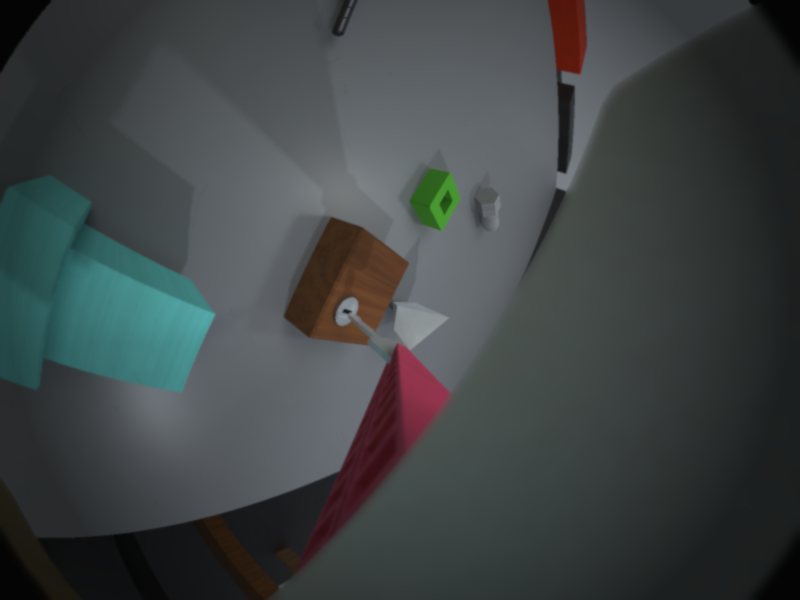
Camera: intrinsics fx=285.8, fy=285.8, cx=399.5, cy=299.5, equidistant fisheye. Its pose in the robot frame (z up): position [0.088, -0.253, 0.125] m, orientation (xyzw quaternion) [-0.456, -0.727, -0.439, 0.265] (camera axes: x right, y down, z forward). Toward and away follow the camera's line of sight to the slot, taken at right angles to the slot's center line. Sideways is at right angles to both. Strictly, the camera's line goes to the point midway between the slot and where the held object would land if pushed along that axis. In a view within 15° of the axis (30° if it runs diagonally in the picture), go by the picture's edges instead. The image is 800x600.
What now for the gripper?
Tilt the held key's tail end 8 degrees toward the top of the picture and 4 degrees away from the viewer, pivoting on its leading end. Roll it 5 degrees clockwise, as seen from its tail end. Move the held key 1 mm away from the viewer. Then guide it straight in.
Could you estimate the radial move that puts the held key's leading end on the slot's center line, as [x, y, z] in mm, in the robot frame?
[-0.2, 0.6, 0.0]
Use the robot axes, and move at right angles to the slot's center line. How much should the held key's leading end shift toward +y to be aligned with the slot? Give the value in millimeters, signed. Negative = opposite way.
1
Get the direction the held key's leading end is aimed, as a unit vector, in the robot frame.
[-0.12, 0.09, -0.99]
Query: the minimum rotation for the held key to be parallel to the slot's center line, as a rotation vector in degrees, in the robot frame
[-5, -7, 0]
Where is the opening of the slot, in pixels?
(347, 311)
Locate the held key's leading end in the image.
(350, 314)
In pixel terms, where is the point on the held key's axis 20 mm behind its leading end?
(372, 334)
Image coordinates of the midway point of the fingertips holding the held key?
(397, 352)
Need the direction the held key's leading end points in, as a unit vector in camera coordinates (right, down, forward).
[-0.68, -0.49, 0.55]
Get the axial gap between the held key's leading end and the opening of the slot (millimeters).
3 mm
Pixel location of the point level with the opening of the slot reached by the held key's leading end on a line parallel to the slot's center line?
(346, 312)
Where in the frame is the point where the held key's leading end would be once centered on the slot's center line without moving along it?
(350, 314)
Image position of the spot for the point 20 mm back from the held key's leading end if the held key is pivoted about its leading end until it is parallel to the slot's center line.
(377, 330)
